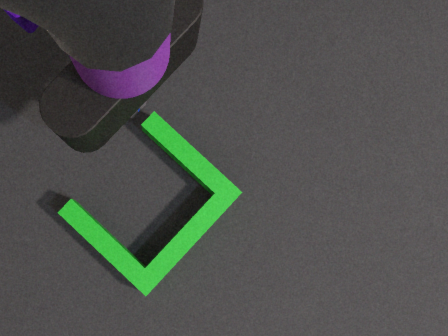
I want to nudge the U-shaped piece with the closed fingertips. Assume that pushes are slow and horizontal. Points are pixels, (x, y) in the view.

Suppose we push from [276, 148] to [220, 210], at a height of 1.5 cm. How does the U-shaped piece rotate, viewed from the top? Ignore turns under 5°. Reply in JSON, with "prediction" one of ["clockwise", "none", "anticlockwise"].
{"prediction": "clockwise"}
